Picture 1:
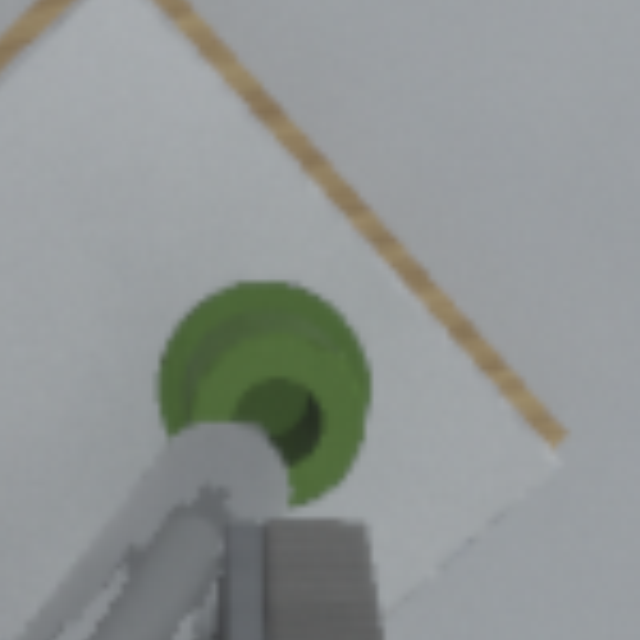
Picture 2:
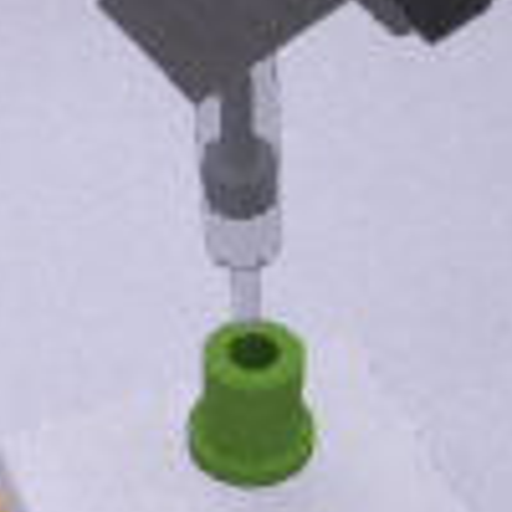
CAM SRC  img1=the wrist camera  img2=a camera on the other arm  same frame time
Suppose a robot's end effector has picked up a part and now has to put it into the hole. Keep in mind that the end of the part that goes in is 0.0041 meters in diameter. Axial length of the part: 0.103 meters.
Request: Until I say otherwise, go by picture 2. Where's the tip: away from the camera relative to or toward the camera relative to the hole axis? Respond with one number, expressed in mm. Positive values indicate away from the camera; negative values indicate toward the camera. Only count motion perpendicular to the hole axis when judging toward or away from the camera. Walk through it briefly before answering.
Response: Tip at [247, 322], hole at [253, 352]
Gap along the axis ≈ 7.6 mm
Pushed straight in, it lands at [246, 365]
Its miss has a component of 13.6 px toward the camera
Scale that way ≈ 5.22 px/mm
Offset = 13.6 / 5.22 = 2.6 mm
=> -2.6
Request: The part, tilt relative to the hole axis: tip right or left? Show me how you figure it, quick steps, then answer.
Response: Tip at [247, 322]
30 mm back along its center line: [239, 164]
If it were straight, that would be at [253, 135]
The difference has a component of 13.3 px left
At about 8.61 px/mm, that's 13.3 / 8.61 = 1.5 mm
Its rear end leans asin(1.5 / 30) = 3° that way, so its tip points right
=> Right
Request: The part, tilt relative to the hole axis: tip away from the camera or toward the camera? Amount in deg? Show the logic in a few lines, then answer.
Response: If it were straight, the part would be seen about 47° from end-on
It's seen about 38° from end-on
Its rear end leans 47 - 38 = 9° toward the camera, so its tip points away from the camera
=> 9 degrees away
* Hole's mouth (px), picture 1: [277, 424]
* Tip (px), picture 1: [247, 443]
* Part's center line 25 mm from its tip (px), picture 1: [201, 521]
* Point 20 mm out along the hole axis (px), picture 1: [298, 478]
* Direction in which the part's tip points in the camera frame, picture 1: [0.17, -0.31, 0.94]
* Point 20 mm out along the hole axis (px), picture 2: [257, 236]
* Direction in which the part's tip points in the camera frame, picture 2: [0.05, 0.52, 0.85]
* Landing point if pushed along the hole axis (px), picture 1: [241, 424]
